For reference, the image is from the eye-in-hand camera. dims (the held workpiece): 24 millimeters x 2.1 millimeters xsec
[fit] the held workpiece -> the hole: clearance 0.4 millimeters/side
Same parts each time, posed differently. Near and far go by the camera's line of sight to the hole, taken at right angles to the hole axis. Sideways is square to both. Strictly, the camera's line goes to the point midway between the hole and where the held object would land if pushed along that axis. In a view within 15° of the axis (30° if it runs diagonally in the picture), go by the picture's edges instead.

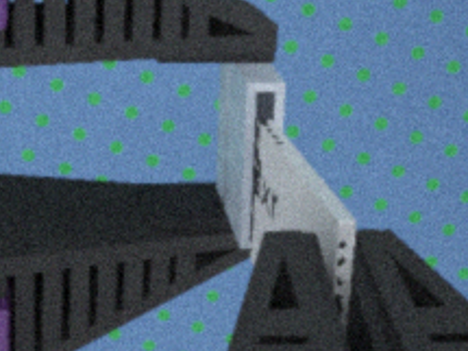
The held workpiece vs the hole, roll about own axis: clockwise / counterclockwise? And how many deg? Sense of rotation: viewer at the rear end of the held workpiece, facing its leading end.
0°
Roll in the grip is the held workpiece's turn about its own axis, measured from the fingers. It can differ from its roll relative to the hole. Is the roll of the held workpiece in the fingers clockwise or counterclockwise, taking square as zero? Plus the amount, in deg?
0°

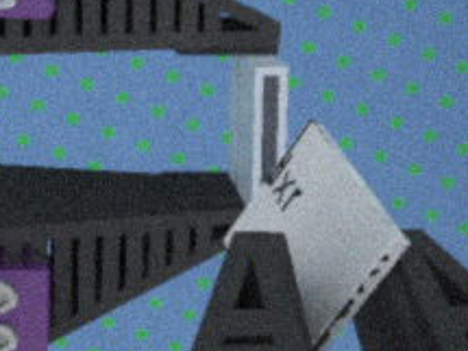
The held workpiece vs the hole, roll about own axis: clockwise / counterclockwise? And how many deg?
30° clockwise
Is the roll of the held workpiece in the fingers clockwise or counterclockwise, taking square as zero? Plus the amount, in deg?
31° clockwise

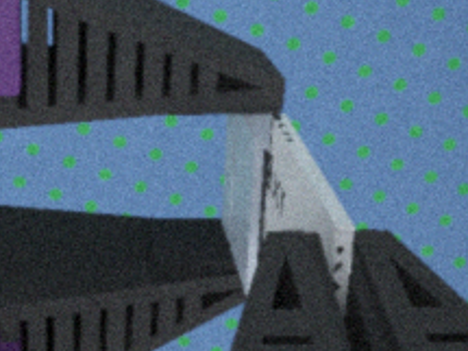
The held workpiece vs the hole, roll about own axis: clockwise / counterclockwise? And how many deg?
0°
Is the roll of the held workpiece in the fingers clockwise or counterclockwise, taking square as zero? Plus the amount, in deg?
0°

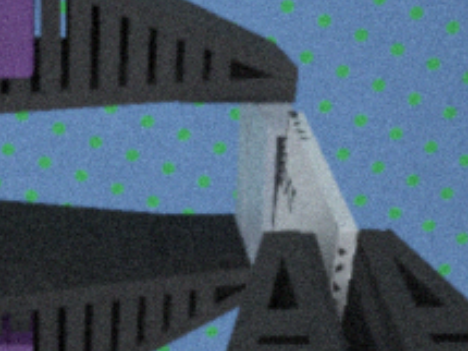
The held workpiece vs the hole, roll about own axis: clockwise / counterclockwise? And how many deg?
3° clockwise
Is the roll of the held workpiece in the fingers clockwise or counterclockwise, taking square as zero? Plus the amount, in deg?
3° clockwise

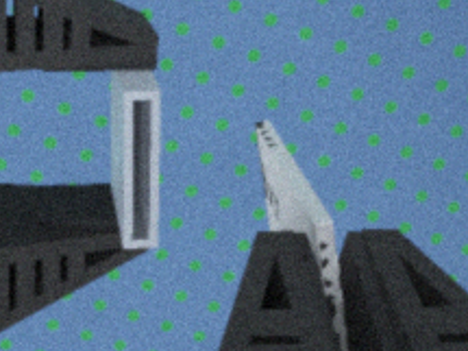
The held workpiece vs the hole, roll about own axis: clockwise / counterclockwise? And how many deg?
10° counterclockwise
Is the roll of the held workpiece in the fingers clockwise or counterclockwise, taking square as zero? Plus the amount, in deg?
10° counterclockwise

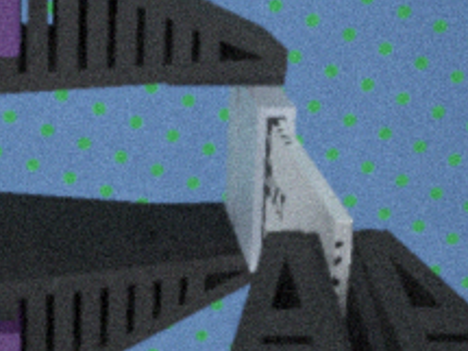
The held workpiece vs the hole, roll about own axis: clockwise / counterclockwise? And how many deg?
0°
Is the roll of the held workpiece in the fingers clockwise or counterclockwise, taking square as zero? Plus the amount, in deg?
0°

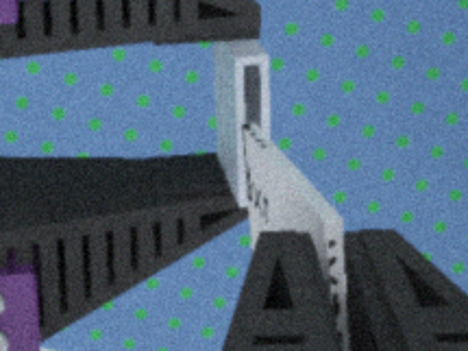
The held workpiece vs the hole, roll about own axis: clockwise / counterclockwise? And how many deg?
3° counterclockwise
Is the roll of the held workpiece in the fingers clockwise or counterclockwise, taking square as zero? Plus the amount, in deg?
7° counterclockwise

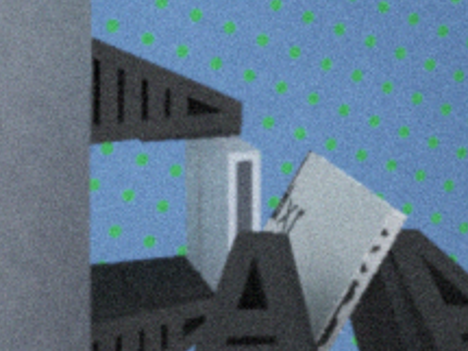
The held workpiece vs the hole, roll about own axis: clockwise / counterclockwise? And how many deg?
31° clockwise
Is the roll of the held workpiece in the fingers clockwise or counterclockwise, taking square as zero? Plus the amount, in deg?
30° clockwise
